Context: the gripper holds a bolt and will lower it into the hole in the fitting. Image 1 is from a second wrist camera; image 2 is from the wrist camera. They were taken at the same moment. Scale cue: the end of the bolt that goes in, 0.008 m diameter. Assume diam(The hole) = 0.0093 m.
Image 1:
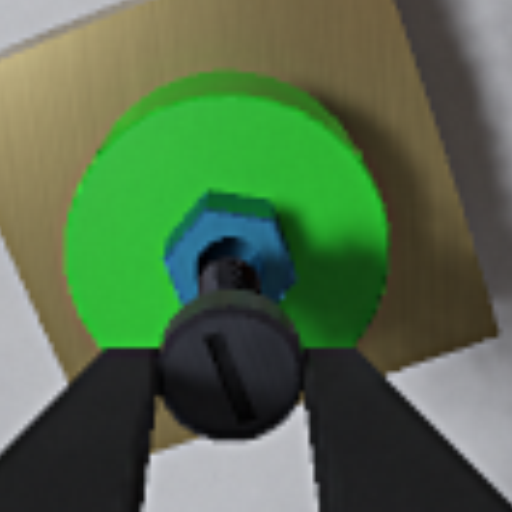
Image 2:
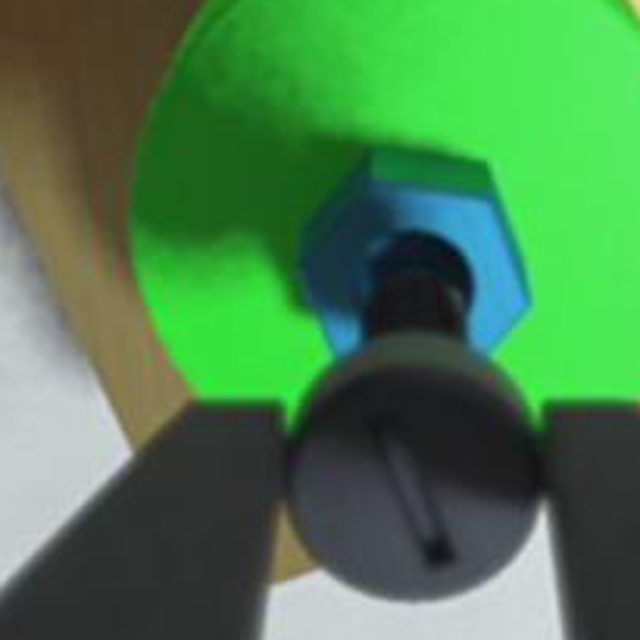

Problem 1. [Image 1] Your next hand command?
It's lined up and straight, so push it straight in.
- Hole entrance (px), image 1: [230, 270]
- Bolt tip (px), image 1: [230, 286]
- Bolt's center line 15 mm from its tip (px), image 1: [230, 328]
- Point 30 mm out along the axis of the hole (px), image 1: [229, 356]
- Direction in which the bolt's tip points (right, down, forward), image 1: [0.00, -0.38, 0.93]
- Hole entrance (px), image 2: [414, 288]
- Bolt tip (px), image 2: [414, 322]
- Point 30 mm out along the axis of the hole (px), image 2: [414, 445]
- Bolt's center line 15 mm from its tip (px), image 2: [413, 400]
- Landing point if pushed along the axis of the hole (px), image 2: [414, 291]
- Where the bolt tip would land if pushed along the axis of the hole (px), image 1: [230, 269]

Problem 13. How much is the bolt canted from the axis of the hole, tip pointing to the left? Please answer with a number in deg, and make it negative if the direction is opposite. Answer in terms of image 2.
-0.2
